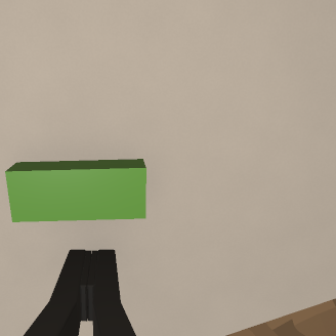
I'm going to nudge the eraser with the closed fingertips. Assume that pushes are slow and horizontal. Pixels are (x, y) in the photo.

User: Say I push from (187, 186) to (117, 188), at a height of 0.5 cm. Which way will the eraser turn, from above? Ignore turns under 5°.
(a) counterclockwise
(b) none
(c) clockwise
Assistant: b

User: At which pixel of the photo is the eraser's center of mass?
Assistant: (79, 189)

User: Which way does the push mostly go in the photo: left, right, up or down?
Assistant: left
